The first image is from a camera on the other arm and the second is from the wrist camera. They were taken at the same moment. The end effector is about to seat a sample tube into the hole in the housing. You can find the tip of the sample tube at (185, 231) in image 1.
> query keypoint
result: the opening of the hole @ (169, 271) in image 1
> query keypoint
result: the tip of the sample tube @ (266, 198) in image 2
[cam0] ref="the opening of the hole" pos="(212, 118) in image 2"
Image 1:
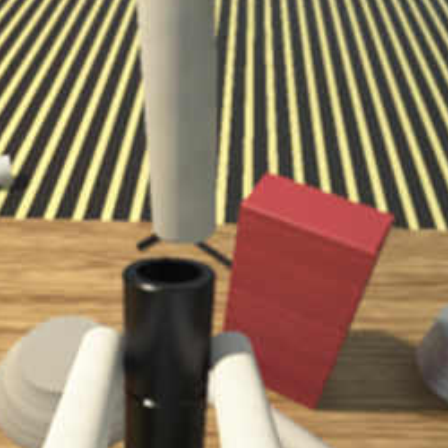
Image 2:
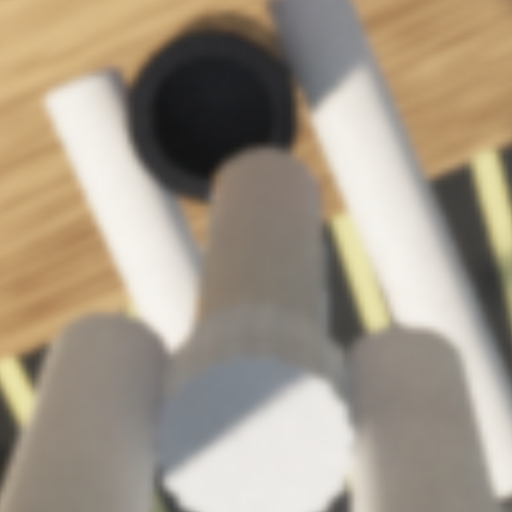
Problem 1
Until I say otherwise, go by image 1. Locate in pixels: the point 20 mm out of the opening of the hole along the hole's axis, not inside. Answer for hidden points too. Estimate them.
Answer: (172, 173)
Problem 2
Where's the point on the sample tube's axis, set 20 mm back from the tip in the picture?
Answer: (181, 119)
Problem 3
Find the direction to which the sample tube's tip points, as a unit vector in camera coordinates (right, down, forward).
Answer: [0.04, 0.82, 0.56]
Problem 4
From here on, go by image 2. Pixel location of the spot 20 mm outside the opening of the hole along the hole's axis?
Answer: (204, 139)
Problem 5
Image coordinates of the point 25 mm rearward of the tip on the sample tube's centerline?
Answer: (262, 287)
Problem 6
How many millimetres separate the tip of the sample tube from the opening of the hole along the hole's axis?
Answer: 11.2 mm
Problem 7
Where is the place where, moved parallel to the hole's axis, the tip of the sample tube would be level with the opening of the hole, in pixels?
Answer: (266, 183)
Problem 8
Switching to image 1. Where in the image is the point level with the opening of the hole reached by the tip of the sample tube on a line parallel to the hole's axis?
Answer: (183, 288)
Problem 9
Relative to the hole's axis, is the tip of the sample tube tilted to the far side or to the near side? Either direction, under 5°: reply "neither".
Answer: Far side
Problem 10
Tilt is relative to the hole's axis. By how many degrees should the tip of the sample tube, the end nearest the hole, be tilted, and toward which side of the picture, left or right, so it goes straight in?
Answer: 4° to the left
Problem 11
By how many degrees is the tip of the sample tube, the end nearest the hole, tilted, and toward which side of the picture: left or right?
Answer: 4° to the right
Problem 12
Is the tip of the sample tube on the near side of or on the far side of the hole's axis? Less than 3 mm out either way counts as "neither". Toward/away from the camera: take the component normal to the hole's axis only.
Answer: Near side
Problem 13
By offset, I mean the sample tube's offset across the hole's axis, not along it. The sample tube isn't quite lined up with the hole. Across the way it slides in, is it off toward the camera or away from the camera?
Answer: toward
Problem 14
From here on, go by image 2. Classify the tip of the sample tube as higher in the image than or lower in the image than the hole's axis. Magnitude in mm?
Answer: 7.3 mm lower
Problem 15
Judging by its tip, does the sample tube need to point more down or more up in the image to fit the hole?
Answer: down
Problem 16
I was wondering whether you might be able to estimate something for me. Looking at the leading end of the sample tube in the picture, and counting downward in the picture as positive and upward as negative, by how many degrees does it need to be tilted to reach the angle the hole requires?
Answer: +10°
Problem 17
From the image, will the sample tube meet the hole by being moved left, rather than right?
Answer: Yes
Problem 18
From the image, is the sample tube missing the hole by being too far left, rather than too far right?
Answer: No
